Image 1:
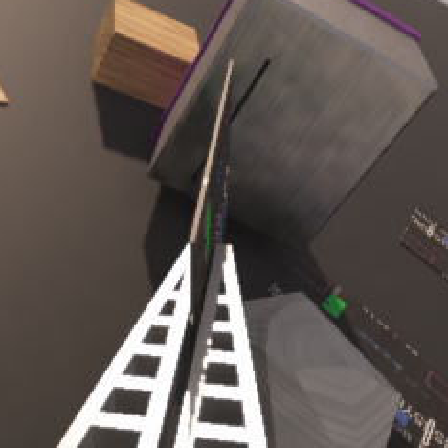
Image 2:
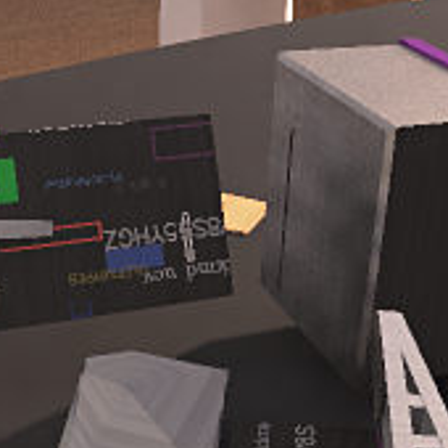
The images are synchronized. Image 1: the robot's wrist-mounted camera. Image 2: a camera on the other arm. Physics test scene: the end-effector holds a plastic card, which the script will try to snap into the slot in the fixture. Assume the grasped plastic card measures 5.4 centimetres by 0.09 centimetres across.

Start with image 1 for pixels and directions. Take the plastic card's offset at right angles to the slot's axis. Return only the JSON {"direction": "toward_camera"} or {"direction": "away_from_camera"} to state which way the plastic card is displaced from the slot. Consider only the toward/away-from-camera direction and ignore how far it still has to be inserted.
{"direction": "toward_camera"}

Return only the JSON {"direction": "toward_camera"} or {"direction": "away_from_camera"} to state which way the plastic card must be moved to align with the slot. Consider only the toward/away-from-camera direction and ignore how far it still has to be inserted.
{"direction": "away_from_camera"}

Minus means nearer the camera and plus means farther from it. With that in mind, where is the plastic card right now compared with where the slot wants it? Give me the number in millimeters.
-5 mm

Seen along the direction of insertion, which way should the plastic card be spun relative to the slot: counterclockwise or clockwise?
It should be spun clockwise.

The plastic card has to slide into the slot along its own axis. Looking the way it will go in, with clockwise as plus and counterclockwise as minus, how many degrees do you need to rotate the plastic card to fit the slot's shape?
+27°

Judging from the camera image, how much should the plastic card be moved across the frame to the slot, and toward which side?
1 mm toward the left

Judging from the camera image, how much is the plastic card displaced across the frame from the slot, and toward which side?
1 mm toward the right

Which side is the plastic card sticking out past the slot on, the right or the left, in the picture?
right
